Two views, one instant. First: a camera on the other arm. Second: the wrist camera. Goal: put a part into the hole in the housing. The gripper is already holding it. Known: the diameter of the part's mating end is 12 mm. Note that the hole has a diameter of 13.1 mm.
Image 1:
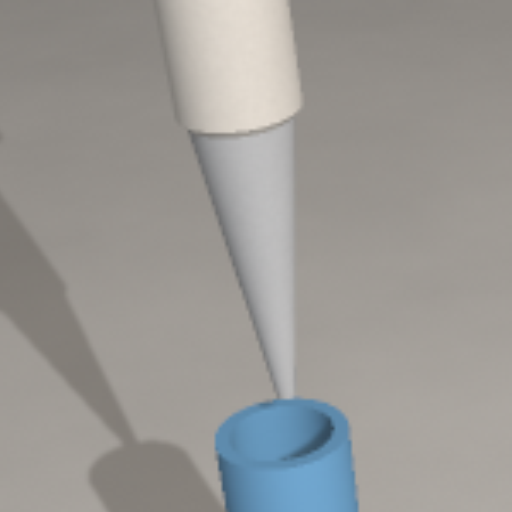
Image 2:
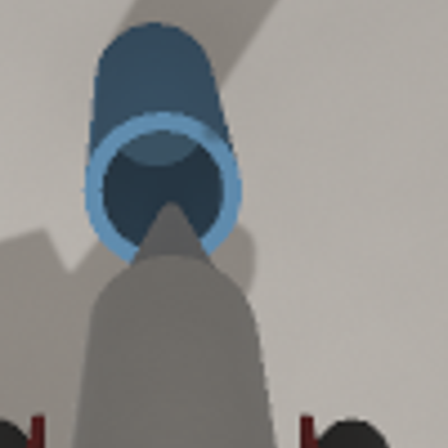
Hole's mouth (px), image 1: (281, 432)
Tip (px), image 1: (286, 394)
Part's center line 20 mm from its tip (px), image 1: (262, 248)
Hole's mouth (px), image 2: (162, 191)
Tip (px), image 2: (171, 215)
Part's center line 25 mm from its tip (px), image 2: (171, 294)
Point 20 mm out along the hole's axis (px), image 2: (167, 249)
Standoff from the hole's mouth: 5.4 mm
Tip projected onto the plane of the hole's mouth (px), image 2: (169, 200)
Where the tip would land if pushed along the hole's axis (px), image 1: (291, 431)
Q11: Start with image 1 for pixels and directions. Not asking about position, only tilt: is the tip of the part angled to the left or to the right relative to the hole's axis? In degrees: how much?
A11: 1° right
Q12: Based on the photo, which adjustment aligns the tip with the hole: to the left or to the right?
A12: Left
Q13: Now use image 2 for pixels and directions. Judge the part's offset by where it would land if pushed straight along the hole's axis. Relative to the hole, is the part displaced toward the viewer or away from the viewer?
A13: Away from the viewer
